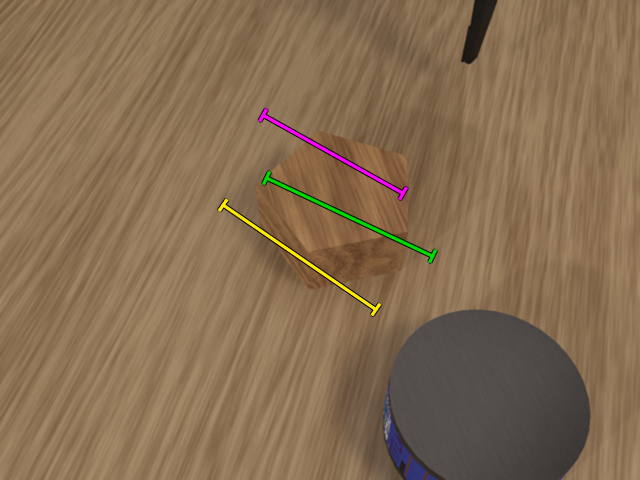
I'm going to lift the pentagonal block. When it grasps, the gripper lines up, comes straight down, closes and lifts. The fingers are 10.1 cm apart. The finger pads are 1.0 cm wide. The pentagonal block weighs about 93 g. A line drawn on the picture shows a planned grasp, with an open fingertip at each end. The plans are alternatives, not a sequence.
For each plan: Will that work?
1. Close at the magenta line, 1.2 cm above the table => No.
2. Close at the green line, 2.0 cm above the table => Yes.
